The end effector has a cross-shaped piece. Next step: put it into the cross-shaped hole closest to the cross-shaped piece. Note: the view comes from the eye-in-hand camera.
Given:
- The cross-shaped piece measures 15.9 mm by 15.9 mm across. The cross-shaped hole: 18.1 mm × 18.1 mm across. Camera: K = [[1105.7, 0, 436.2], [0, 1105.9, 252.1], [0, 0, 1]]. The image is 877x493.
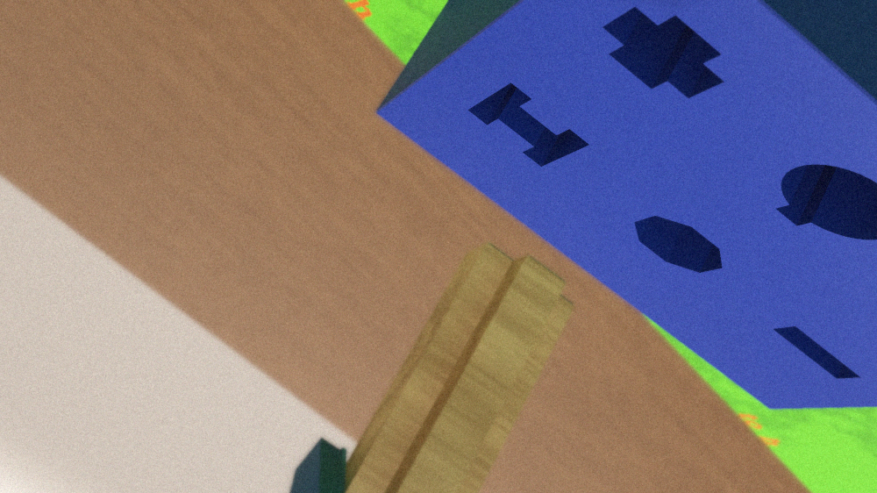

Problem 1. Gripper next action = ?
Tilt the cross-shaped piece's tail end 2 deg away from the camera, pivoting on its tip. Shift the cross-shaped piece 0.0022 m right and 0.0047 m toward the camera. Then guide it straight in.

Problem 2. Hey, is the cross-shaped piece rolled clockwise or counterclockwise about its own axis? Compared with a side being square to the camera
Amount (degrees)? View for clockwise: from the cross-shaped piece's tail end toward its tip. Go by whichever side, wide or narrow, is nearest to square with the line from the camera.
clockwise, 19 deg
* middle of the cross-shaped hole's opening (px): (662,54)
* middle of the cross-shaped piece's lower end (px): (521,276)
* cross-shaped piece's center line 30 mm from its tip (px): (422,458)
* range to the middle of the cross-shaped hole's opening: 17.4 cm
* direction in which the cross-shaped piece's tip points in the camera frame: [0.47, -0.80, 0.37]
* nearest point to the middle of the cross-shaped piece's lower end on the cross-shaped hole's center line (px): (541,273)
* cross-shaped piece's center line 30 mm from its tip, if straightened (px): (419,458)
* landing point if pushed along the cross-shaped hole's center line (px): (641,62)
